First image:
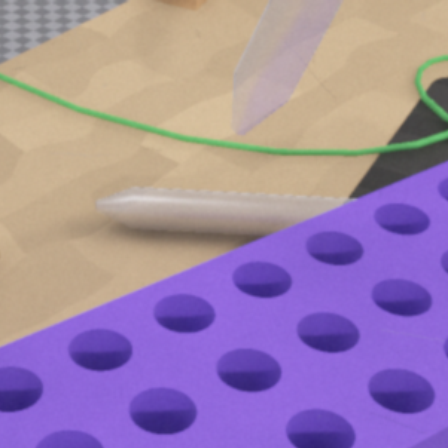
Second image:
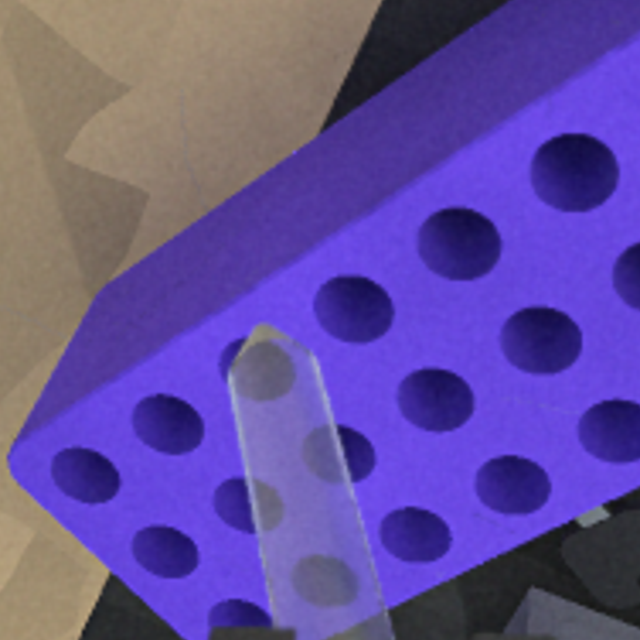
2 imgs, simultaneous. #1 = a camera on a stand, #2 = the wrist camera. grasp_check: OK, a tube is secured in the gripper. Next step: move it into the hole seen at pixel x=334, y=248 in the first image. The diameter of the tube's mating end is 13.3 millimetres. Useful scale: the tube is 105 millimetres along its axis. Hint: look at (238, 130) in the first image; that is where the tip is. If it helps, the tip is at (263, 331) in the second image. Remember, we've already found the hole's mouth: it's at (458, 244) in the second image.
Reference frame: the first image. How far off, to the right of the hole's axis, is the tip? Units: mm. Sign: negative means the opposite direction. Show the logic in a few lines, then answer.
Tip at (238, 130), hole at (334, 248)
Gap along the axis ≈ 29.6 mm
Pushed straight in, it lands at (225, 240)
Its miss has a component of 108.5 px to the left
Scale that way ≈ 4.17 px/mm
Offset = 108.5 / 4.17 = 26.0 mm
Answer: -26.0

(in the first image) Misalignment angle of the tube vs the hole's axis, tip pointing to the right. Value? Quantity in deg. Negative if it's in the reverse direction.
-19
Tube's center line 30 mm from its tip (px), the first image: (301, 9)
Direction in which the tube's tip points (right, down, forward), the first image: [-0.36, 0.63, 0.68]
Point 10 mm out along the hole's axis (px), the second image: (452, 277)
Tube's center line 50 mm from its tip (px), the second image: (315, 555)
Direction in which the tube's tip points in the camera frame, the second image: [-0.17, -0.56, 0.81]
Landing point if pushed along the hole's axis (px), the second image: (301, 232)

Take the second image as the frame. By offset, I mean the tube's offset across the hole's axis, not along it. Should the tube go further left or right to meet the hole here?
right

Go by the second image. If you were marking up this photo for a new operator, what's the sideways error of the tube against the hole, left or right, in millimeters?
Left, 25.4 mm
